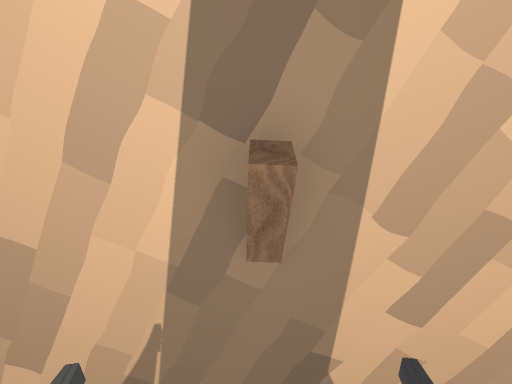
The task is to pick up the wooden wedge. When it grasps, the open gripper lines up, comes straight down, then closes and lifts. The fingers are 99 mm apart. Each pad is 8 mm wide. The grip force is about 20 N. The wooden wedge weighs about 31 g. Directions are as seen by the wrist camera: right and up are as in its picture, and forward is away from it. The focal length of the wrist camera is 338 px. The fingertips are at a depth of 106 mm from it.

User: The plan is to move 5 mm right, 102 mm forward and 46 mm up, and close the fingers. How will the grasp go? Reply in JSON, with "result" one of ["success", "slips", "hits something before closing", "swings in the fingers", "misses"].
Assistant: {"result": "success"}

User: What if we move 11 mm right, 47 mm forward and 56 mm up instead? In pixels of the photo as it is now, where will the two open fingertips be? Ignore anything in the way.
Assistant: (159, 194) and (379, 187)

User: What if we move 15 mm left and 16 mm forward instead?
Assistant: (64, 347) and (338, 342)
